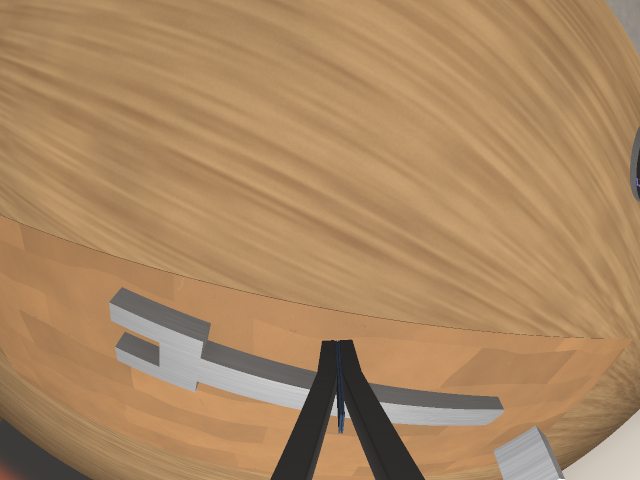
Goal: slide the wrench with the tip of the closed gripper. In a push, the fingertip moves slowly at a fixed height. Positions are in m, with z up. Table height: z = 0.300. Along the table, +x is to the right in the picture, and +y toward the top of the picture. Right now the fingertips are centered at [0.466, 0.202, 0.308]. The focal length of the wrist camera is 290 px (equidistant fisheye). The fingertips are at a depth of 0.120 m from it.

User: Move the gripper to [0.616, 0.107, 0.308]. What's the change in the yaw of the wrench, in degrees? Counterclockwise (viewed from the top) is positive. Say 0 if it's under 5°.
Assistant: 0
